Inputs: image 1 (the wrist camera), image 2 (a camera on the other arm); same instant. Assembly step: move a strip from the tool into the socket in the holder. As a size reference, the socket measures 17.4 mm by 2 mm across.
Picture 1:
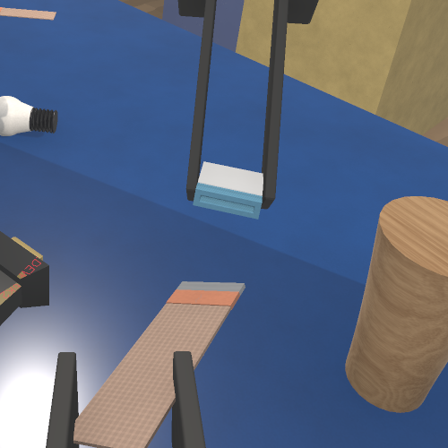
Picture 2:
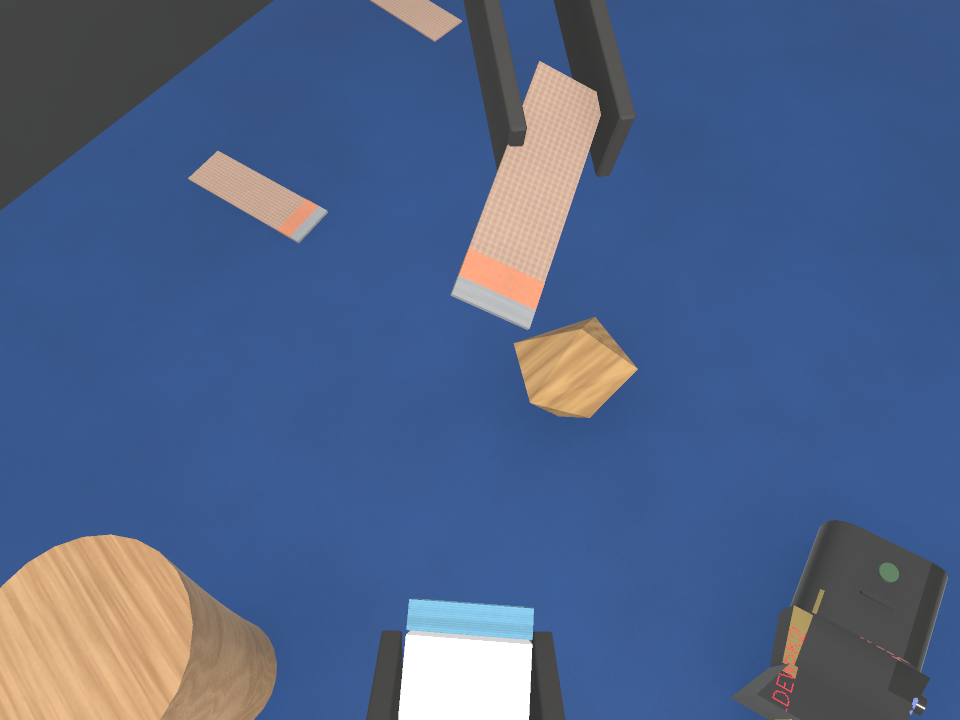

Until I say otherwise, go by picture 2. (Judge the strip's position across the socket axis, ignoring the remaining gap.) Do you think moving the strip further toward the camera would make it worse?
Yes
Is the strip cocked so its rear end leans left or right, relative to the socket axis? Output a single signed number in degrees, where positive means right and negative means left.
15
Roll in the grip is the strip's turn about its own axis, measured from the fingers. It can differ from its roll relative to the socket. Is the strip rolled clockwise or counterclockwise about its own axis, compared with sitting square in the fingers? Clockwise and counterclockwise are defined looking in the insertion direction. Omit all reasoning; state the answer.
Counterclockwise
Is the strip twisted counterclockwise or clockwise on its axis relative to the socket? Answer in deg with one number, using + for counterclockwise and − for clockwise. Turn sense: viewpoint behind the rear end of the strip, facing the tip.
23
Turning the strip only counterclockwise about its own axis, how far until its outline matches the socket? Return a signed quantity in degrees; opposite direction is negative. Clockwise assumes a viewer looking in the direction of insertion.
-23
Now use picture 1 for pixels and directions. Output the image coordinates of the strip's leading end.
[213, 284]
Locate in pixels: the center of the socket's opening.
[226, 204]
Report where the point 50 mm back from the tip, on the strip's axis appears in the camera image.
[116, 423]
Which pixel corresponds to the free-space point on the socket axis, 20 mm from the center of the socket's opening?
[221, 234]
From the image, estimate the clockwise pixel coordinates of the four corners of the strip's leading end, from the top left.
[182, 281], [244, 283], [245, 287], [183, 285]
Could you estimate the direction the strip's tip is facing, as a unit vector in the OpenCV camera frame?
[0.48, -0.30, 0.83]
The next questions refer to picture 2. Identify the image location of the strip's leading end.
[490, 312]
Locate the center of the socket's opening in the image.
[472, 603]
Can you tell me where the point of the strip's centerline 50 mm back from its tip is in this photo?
[565, 102]
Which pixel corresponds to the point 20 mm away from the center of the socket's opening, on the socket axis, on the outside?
[480, 487]
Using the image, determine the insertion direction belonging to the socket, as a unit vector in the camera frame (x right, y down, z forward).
[-0.07, 0.95, -0.29]
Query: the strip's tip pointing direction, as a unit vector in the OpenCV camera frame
[-0.32, 0.90, -0.29]
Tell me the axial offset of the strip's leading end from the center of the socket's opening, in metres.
0.0527 m
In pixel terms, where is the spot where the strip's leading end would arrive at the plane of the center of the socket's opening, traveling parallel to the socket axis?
[470, 603]
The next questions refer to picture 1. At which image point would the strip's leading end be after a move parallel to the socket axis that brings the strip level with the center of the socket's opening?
[229, 192]
